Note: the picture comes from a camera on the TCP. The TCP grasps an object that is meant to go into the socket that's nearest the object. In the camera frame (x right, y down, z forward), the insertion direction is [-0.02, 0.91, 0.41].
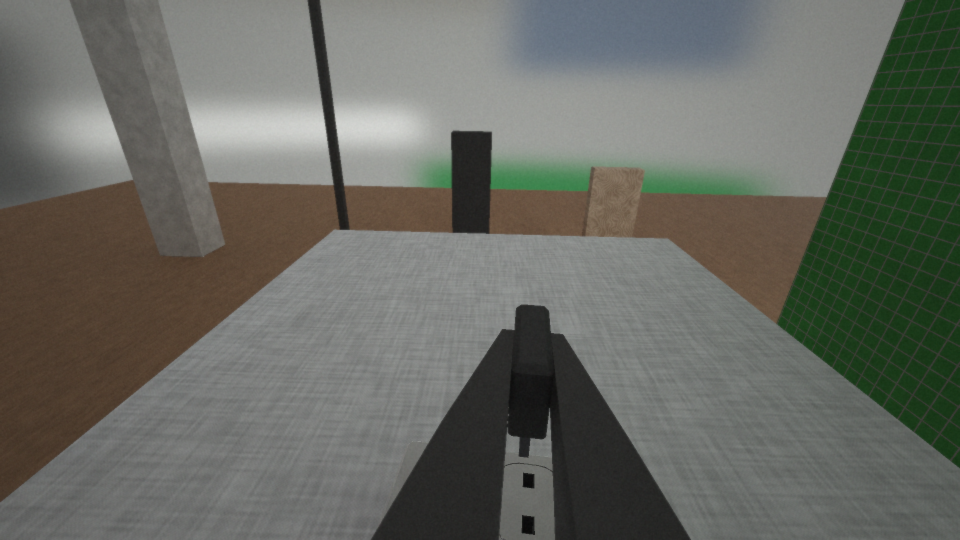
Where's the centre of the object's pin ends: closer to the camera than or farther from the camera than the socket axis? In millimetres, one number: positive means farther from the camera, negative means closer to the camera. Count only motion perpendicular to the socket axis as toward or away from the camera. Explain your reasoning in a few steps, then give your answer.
Leading end at (524, 430), socket at (528, 501)
Gap along the axis ≈ 43.2 mm
Pushed straight in, it lands at (518, 496)
Its miss has a component of 3.1 px farther from the camera
Scale that way ≈ 1.97 px/mm
Offset = 3.1 / 1.97 = 1.6 mm
Answer: 1.6
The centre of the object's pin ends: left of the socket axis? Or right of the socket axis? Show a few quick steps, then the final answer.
Leading end at (524, 430), socket at (528, 501)
Gap along the axis ≈ 43.2 mm
Pushed straight in, it lands at (518, 496)
Its miss has a component of 10.7 px left
Scale that way ≈ 2.12 px/mm
Offset = 10.7 / 2.12 = 5.0 mm
Answer: Left
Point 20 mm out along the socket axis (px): (531, 472)
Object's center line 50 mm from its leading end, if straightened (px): (532, 334)
